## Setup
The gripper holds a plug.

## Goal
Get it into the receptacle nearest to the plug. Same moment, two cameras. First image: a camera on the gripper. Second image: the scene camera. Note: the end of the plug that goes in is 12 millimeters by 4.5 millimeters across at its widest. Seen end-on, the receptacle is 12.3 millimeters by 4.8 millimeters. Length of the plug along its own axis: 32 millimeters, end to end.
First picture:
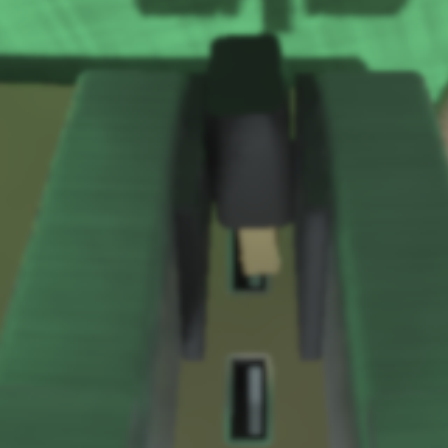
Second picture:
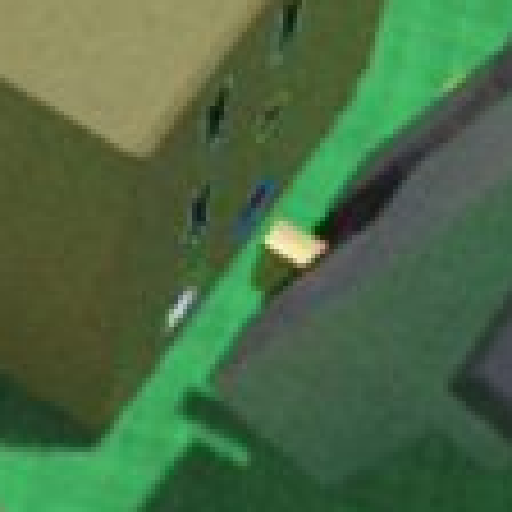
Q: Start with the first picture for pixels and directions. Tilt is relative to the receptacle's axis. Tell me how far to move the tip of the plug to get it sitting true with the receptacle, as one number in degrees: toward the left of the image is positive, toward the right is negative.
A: 4°
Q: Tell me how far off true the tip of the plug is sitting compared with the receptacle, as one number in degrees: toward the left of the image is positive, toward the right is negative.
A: -4°
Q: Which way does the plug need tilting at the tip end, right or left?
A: Left
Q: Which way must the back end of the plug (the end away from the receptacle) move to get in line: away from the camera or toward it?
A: Toward it
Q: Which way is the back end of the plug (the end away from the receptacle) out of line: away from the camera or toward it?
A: Away from the camera
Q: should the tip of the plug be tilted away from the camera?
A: yes
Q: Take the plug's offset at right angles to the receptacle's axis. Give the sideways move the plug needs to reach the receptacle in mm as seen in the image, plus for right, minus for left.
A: -1.8 mm
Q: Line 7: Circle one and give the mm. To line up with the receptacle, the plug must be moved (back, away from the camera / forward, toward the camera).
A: Back, away from the camera, 3.3 mm
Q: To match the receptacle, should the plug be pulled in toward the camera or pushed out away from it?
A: Pushed out
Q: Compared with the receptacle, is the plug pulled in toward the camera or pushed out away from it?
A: Pulled in
